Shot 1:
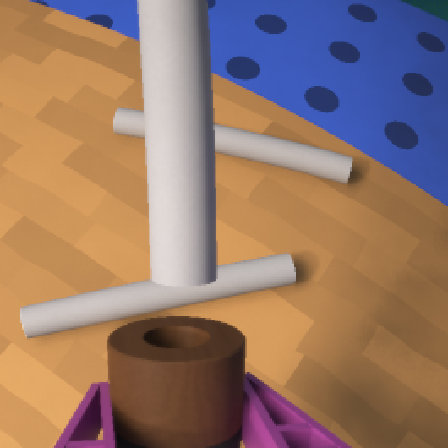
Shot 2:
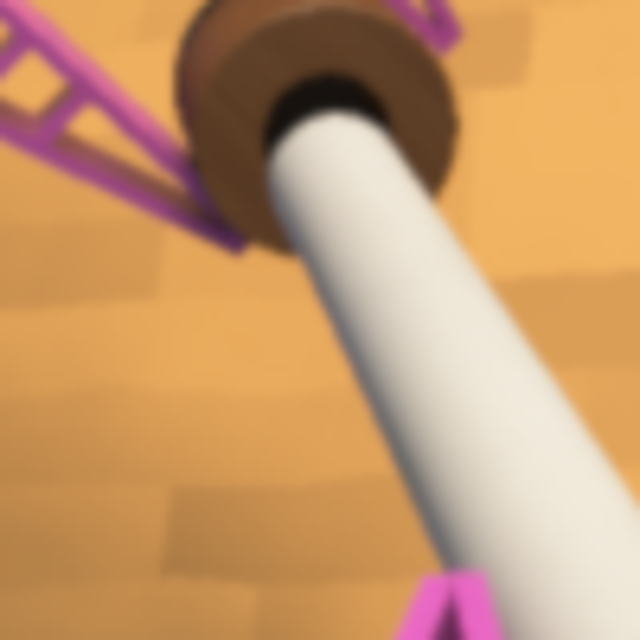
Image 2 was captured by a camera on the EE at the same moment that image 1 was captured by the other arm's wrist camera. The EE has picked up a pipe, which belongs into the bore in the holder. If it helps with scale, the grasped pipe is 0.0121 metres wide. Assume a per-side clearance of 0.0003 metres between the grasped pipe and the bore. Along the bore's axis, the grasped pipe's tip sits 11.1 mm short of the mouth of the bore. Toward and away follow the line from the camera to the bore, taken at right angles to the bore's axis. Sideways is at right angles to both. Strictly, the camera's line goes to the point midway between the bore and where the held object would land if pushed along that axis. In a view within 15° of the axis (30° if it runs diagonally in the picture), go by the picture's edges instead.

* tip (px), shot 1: [184, 278]
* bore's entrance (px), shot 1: [176, 336]
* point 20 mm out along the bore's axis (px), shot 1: [174, 231]
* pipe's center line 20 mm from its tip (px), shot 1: [181, 168]
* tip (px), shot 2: [334, 179]
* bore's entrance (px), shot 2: [327, 135]
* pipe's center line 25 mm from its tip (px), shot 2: [383, 264]
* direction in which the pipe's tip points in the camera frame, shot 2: [-0.15, -0.45, 0.88]
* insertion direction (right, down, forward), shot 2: [-0.15, -0.45, 0.88]
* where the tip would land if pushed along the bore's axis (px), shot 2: [316, 147]
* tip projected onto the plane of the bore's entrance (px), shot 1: [184, 335]
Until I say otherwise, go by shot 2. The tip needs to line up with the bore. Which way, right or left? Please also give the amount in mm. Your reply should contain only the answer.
2 mm right
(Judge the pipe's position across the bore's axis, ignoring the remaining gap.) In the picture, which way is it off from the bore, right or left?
left
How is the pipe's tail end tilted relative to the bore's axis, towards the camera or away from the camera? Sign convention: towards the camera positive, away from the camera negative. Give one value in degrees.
0
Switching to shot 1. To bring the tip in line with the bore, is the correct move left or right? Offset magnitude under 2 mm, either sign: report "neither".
neither
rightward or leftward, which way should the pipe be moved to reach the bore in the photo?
leftward
